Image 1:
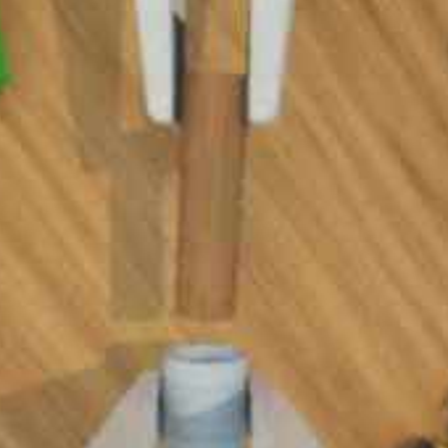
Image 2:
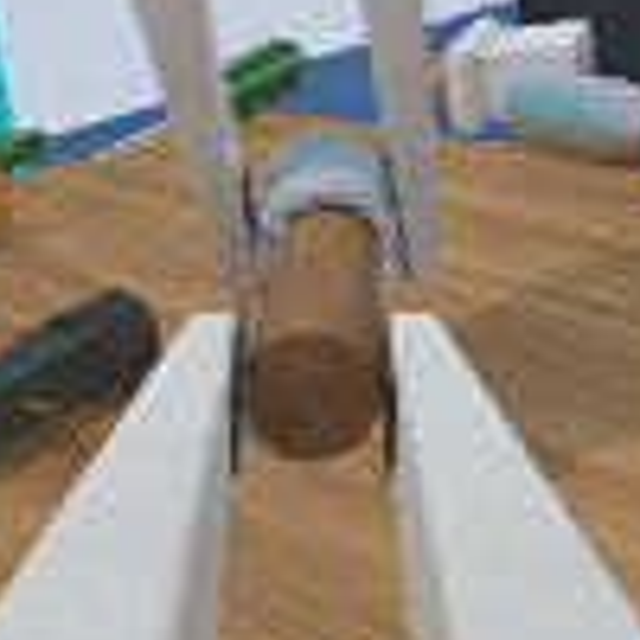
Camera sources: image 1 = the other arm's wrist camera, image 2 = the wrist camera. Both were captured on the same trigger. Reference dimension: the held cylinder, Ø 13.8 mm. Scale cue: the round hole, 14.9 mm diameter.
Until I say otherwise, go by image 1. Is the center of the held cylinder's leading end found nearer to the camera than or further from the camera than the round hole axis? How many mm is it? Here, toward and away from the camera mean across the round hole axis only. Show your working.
Image 1: tip at (205, 313), round hole at (205, 353)
Image 2: tip at (326, 262), round hole at (328, 257)
Let g be the gap along the axis, d the offset away from image 1's camera, and s the offset to the right in image 1
s ≈ -0.2 mm
In image 1 it looks 9.1 mm out along the axis: 0.97 g + 0.24 d = 9.1
In image 2 it looks 0.7 mm out along the axis: 0.31 g + 0.94 d + 0.14 s = 0.7
Solving: g = 10.0 mm, d = -2.5 mm
Answer: Nearer, 2.5 mm

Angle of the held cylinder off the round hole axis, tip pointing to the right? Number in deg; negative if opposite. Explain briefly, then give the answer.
Tip at (205, 313)
30 mm back along its center line: (211, 176)
If it were straight, that would be at (207, 176)
The difference has a component of 4.6 px to the right
At about 4.67 px/mm, that's 4.6 / 4.67 = 1.0 mm
Its rear end leans asin(1.0 / 30) = 2° that way, so its tip points to the left
Answer: -2

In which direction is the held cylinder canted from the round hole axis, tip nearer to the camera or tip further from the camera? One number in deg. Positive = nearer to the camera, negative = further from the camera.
-3
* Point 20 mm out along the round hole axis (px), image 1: (206, 268)
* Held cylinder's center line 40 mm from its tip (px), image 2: (314, 365)
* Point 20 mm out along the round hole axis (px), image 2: (329, 307)
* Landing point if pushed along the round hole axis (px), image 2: (325, 239)
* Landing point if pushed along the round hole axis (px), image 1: (204, 356)

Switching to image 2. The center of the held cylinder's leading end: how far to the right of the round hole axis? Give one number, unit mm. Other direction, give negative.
-0.2
